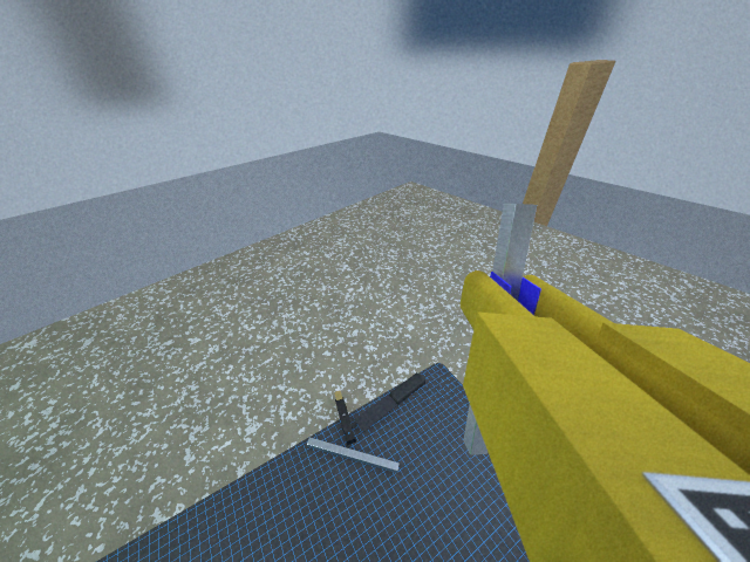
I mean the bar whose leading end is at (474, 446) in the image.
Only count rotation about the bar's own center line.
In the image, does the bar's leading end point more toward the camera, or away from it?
away
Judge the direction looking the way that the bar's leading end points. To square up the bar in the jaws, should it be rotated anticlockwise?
no
